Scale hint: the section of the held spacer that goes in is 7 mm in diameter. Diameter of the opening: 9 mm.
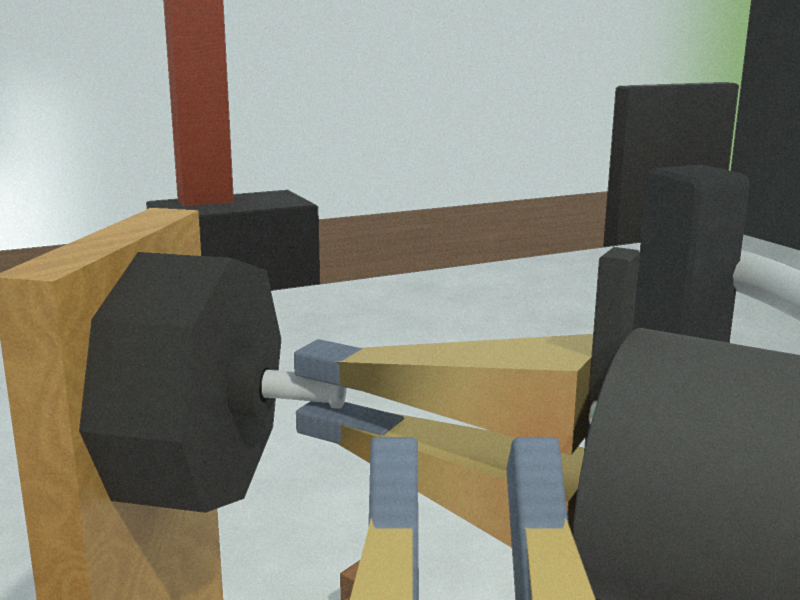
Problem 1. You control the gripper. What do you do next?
It's lined up and straight, so guide it straight in.

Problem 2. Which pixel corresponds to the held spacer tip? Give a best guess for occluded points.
[266, 383]

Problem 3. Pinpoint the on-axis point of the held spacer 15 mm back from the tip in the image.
[323, 388]

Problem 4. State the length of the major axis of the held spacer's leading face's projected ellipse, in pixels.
28 px

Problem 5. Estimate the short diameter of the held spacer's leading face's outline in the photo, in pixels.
9 px

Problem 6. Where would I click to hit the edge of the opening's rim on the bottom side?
[263, 402]

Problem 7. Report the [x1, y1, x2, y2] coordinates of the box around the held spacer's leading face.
[261, 369, 271, 397]

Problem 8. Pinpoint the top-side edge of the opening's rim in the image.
[267, 367]

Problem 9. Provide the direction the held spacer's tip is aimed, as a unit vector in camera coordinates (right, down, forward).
[-0.98, -0.06, 0.19]

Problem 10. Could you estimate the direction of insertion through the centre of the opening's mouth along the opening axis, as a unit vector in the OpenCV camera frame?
[-0.98, -0.07, 0.19]

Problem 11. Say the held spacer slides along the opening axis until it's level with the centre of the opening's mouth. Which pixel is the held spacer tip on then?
[265, 383]

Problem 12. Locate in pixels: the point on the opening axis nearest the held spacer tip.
[266, 385]
